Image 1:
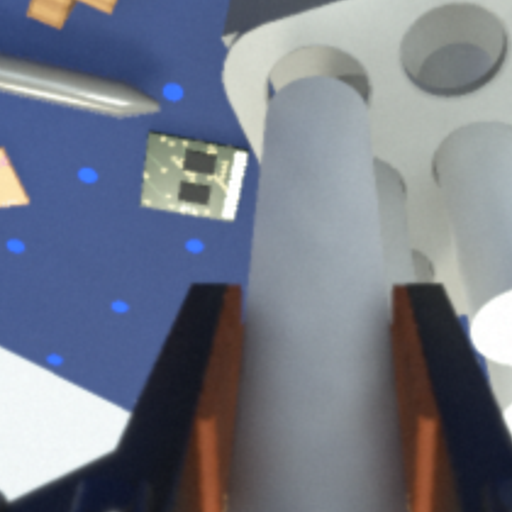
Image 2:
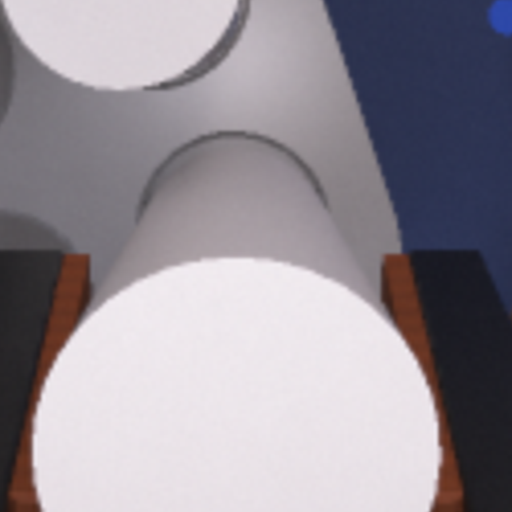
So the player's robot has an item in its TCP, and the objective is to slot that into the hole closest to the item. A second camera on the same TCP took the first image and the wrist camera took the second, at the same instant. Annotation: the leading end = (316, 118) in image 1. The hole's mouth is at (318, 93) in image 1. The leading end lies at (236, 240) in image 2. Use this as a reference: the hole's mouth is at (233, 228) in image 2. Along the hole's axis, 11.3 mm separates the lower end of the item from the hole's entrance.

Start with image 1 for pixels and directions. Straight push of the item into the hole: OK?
Yes. It's lined up and straight, so push it straight in.
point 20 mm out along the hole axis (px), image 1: (318, 141)
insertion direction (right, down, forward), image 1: [0.00, -0.61, 0.79]
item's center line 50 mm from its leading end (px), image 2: (236, 309)
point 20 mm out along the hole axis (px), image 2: (233, 248)
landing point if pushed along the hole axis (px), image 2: (236, 230)
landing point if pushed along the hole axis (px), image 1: (316, 92)

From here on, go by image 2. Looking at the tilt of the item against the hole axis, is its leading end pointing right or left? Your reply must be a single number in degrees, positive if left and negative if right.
0
